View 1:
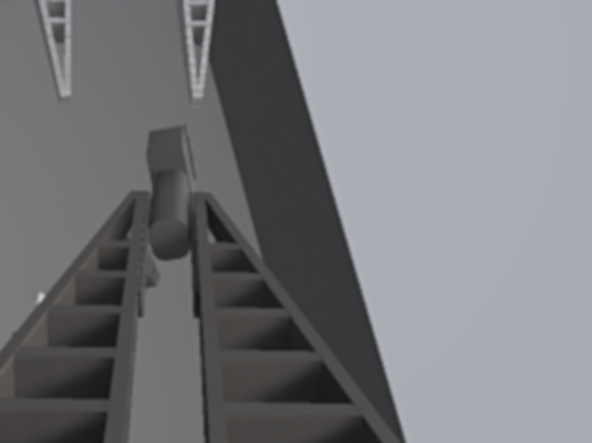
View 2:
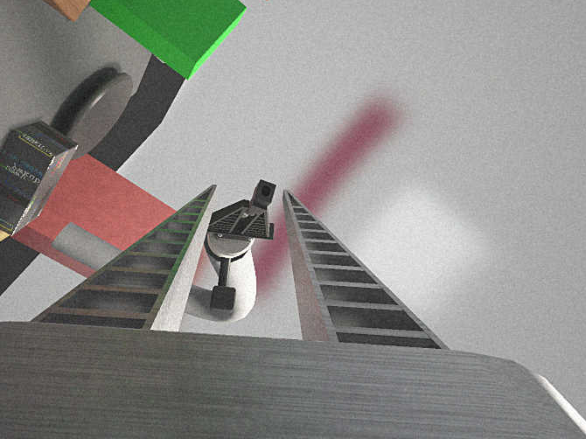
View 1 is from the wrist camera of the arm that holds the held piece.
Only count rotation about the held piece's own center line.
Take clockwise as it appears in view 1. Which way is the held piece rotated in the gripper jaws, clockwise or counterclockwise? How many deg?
counterclockwise, 11°
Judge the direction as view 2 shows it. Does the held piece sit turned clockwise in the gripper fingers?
yes
